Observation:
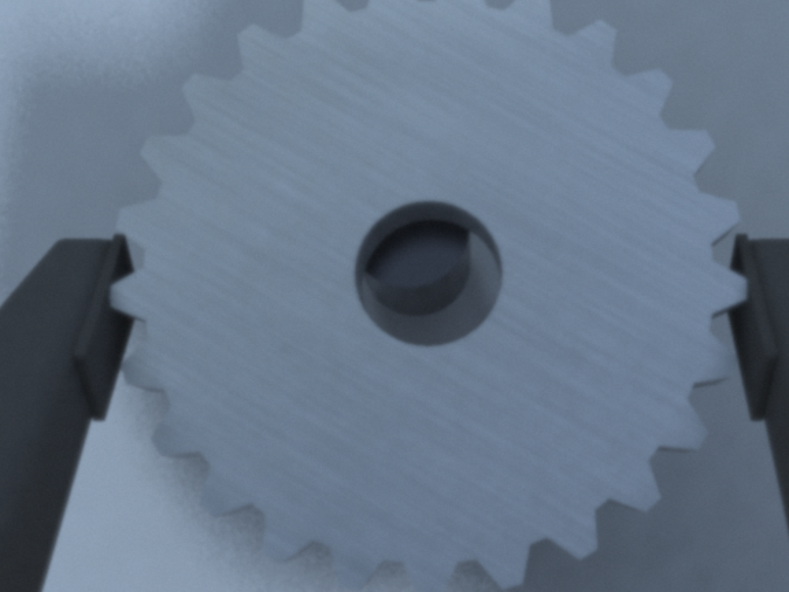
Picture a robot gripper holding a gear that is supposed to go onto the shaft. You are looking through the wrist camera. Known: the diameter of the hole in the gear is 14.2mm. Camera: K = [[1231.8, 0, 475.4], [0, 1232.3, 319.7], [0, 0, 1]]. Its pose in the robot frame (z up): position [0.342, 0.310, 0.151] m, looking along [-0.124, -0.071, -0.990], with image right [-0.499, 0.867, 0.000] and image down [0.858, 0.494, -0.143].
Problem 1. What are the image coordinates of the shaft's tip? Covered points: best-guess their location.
[407, 226]
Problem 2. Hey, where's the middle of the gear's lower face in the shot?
[431, 287]
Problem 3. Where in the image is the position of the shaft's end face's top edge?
[408, 165]
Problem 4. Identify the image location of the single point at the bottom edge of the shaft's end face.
[407, 287]
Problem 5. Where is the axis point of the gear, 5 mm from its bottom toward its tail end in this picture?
[429, 278]
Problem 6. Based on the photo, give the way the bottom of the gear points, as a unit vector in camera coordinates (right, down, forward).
[0.00, 0.14, 0.99]
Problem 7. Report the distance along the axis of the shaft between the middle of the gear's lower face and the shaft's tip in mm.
Unclear when looking along the axis: roughly 0 to 6 mm. A side view would help.
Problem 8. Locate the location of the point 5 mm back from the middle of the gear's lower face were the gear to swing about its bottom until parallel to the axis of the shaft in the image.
[429, 278]
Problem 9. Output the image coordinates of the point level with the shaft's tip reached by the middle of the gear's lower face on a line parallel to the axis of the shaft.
[432, 289]
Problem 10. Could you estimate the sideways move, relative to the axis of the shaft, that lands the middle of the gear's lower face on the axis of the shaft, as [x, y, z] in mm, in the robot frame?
[-4.5, -5.6, 0.0]
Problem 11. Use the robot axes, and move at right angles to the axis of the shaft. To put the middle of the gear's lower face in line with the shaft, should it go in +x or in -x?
-x
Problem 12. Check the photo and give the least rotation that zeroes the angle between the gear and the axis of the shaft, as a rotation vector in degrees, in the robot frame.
[0, 0, 0]
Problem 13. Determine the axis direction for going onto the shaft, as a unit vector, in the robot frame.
[0.00, 0.00, -1.00]
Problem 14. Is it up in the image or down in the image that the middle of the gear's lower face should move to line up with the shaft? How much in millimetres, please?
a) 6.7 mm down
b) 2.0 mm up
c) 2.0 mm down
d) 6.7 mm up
d
